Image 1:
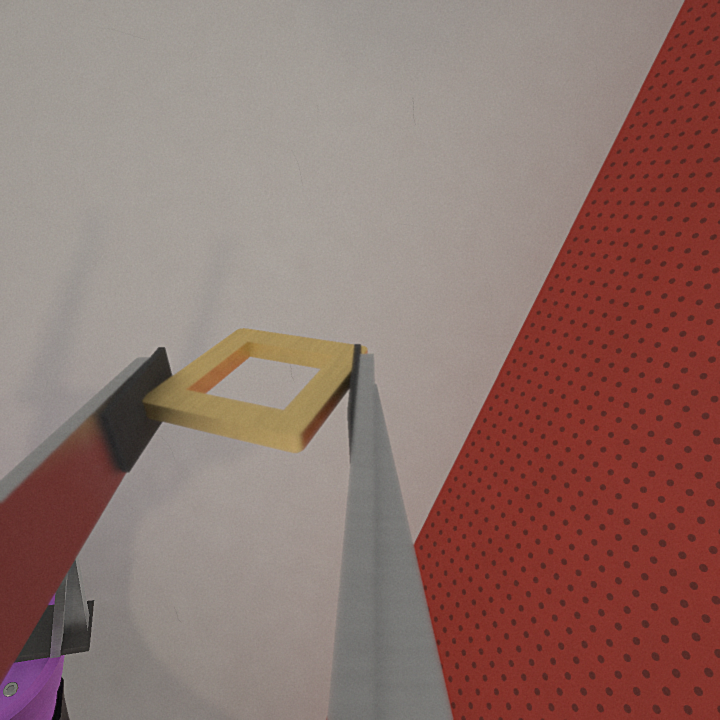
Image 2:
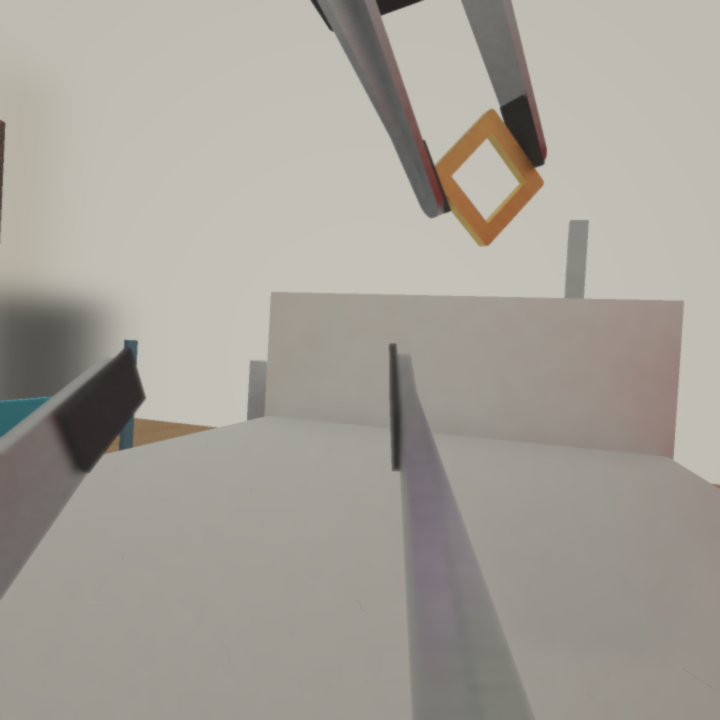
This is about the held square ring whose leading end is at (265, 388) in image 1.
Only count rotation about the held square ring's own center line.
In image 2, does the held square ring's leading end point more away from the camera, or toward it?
Toward
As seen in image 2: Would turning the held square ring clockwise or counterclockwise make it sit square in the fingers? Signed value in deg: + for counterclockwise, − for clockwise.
-19
